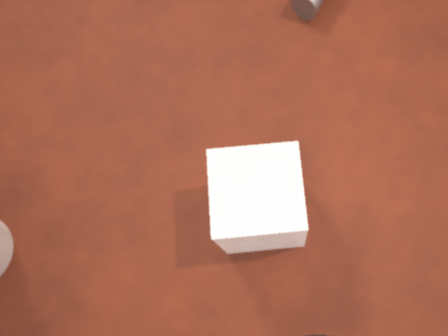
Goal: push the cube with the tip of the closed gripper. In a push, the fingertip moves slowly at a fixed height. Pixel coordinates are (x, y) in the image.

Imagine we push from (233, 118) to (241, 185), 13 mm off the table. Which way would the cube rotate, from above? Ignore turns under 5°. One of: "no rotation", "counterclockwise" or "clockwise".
counterclockwise
